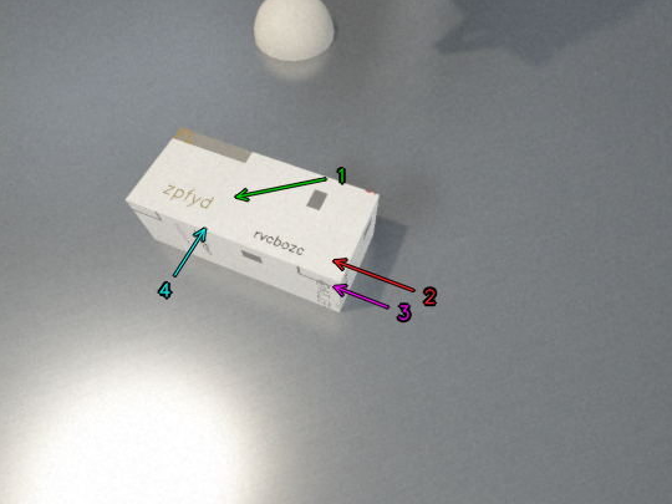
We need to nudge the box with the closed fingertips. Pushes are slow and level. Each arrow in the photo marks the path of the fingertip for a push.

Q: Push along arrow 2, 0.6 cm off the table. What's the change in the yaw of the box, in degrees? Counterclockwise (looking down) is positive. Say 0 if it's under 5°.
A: 0
